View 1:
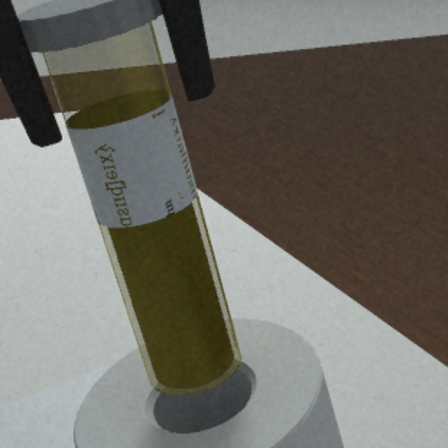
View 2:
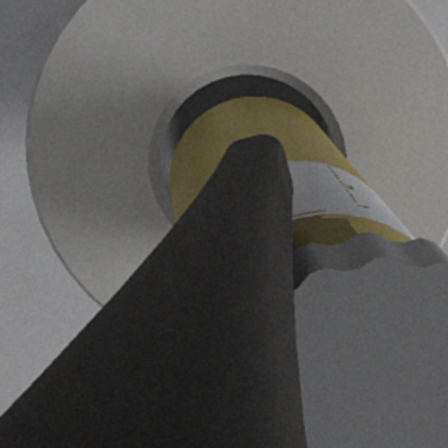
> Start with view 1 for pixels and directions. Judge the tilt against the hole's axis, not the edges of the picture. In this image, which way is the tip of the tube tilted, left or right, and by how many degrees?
Left, 3 degrees
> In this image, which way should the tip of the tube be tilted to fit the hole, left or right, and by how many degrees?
Right, 3 degrees
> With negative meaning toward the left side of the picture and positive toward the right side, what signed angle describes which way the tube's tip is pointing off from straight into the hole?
-3°
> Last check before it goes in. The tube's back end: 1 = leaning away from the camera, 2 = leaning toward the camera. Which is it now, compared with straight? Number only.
1
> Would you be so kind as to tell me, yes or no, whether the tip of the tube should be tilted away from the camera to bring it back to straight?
Yes
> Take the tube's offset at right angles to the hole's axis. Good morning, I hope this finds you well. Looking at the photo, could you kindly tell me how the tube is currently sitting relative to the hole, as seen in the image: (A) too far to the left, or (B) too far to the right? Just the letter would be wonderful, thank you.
B
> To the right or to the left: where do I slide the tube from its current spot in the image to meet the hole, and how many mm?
To the left, 1.1 mm
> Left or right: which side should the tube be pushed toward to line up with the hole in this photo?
left
